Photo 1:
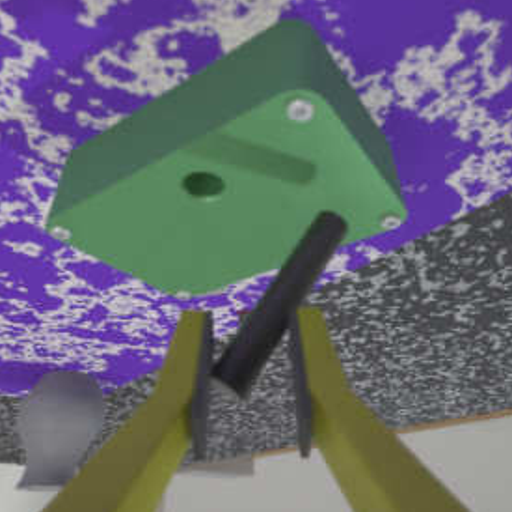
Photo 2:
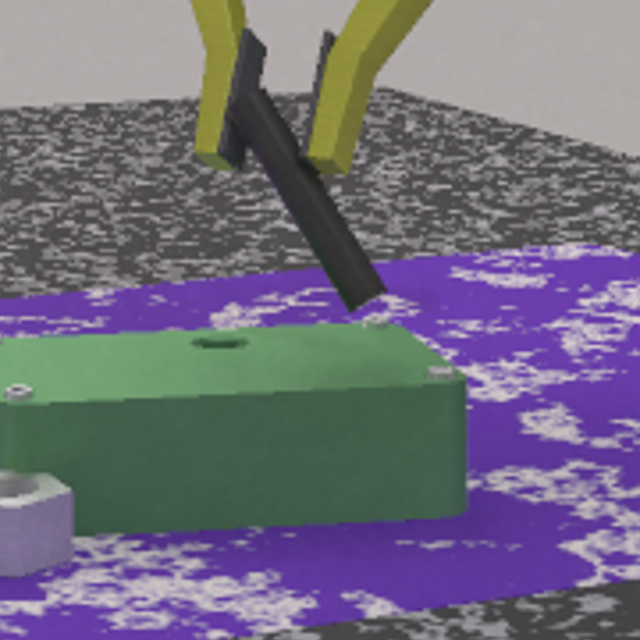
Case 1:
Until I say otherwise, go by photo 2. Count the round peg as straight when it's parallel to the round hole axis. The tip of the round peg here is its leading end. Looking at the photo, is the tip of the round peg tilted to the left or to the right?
To the right.
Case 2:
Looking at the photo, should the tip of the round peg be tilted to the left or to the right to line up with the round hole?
To the left.
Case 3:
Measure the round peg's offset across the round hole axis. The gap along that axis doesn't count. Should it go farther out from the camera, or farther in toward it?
Farther out from the camera, 14 mm.
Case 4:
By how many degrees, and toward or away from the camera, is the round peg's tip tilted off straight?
15 degrees, toward the camera.
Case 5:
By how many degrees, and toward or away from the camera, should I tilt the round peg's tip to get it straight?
15 degrees, away from the camera.
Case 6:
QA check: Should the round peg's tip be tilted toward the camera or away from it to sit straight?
The tip should be tilted 15° away from the camera.
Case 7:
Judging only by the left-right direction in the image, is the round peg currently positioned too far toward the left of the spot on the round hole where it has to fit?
No
